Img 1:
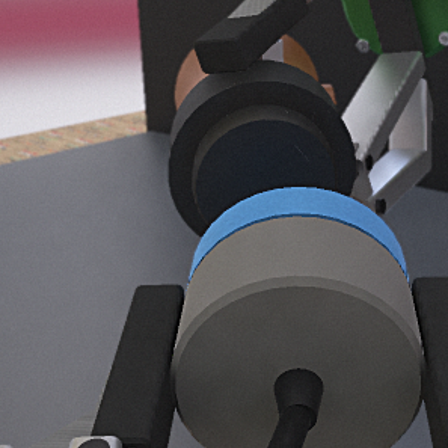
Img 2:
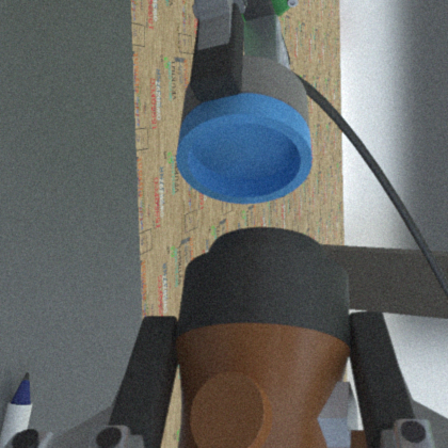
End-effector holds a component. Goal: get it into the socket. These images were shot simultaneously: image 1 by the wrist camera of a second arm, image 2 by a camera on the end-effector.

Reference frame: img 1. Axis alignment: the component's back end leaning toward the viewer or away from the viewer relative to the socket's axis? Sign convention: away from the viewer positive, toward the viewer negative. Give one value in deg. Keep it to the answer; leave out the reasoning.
6.0

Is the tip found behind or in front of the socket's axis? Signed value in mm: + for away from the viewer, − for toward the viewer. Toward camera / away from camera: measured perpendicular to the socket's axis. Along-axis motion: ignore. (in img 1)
-4.4

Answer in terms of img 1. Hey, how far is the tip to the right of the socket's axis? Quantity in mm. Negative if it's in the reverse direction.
-7.2

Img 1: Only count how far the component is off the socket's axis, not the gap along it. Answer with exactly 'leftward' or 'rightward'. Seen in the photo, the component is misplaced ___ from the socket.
leftward

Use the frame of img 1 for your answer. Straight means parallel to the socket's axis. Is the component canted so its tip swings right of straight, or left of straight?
Right

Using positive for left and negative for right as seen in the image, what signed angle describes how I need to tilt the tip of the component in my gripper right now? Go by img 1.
7.0°

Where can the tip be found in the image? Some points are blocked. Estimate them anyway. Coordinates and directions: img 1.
(266, 185)

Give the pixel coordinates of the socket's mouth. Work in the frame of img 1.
(299, 281)

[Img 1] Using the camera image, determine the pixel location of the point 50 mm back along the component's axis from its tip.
(251, 109)

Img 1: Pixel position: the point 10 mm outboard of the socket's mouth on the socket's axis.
(299, 249)

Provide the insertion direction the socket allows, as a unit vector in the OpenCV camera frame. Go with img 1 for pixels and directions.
[0.02, 0.35, -0.94]

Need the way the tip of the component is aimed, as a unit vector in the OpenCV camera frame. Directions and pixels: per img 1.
[0.15, 0.25, -0.96]

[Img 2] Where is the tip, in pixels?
(267, 251)

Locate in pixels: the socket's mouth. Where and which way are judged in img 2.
(244, 163)

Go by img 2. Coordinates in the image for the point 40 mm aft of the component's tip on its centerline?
(259, 417)

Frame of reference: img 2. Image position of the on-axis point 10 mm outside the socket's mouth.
(243, 189)

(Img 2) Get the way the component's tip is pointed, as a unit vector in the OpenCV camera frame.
[0.04, -0.81, 0.59]

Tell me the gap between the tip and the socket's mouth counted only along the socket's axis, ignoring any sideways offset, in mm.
27.0 mm

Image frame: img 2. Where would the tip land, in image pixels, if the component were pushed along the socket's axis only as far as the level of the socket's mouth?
(266, 174)

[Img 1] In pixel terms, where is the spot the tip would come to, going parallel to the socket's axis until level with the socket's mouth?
(260, 260)

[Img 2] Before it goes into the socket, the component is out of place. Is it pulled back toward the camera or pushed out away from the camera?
Pushed out
